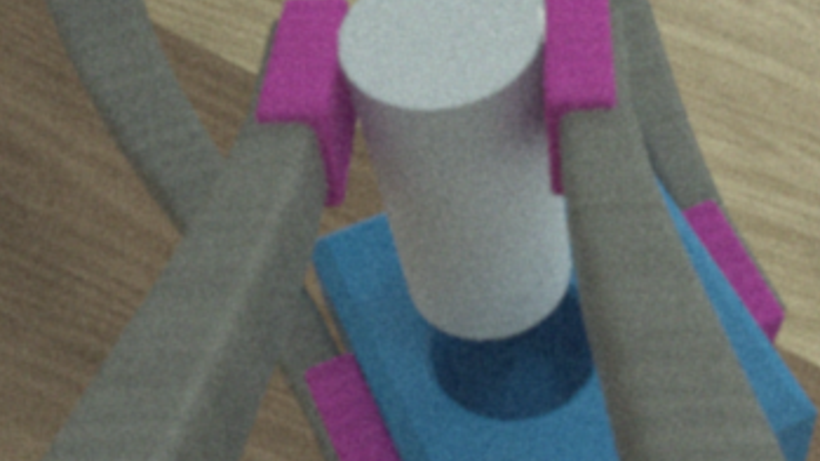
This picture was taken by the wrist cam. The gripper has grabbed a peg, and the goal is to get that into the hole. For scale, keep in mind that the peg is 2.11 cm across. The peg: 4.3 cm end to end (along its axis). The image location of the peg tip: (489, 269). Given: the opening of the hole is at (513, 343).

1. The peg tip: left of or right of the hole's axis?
left
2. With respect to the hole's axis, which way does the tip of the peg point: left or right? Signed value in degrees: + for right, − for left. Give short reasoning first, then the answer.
Tip at (489, 269)
30 mm back along its center line: (457, 116)
If it were straight, that would be at (468, 116)
The difference has a component of 11.7 px left
At about 9.0 px/mm, that's 11.7 / 9.0 = 1.3 mm
Its tail end leans asin(1.3 / 30) = 2° that way, so its tip points right
Final answer: +2
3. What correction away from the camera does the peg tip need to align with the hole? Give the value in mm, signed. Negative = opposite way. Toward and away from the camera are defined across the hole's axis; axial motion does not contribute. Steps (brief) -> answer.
Tip at (489, 269), hole at (513, 343)
Gap along the axis ≈ 3.3 mm
Pushed straight in, it lands at (491, 283)
Its miss has a component of 61.6 px away from the camera
Scale that way ≈ 6.5 px/mm
Offset = 61.6 / 6.5 = 9.5 mm
Final answer: -9.5
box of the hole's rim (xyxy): [429, 274, 597, 417]
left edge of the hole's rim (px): (429, 354)
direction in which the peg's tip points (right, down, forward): [0.04, 0.61, 0.79]
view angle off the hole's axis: 32°
